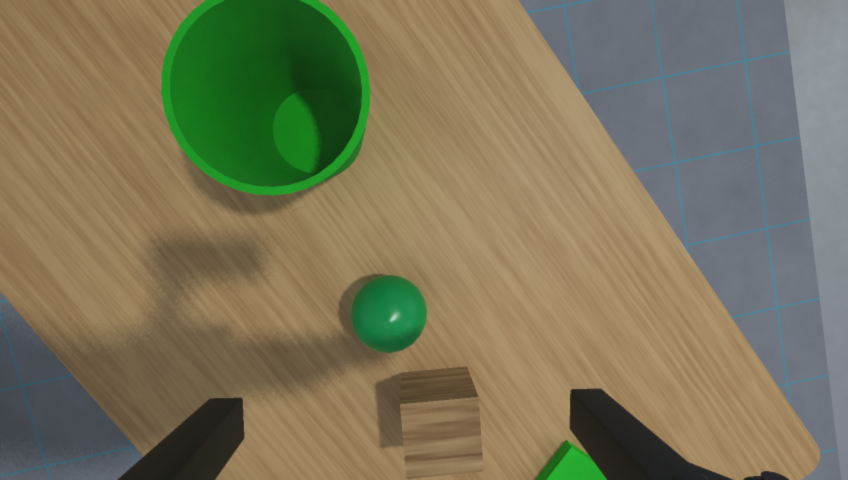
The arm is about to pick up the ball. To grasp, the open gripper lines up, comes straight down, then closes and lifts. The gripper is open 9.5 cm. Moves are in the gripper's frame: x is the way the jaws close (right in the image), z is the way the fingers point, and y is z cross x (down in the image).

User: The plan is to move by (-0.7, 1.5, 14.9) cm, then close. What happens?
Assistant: It's held firmly, and lifts cleanly.

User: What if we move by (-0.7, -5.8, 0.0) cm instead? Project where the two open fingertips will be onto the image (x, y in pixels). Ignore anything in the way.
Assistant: (209, 215) and (551, 212)

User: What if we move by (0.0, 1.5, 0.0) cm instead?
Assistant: (245, 467) and (568, 457)

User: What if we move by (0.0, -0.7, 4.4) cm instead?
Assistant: (287, 343) and (526, 338)
